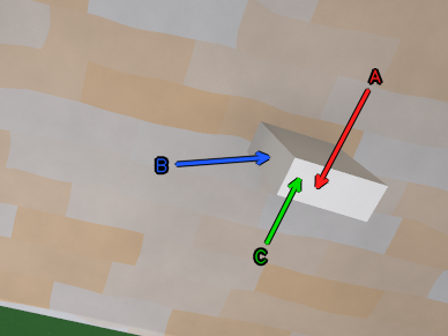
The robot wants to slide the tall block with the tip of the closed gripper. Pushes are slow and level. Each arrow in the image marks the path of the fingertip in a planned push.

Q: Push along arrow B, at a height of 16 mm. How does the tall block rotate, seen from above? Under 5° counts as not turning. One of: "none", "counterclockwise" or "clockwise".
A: none
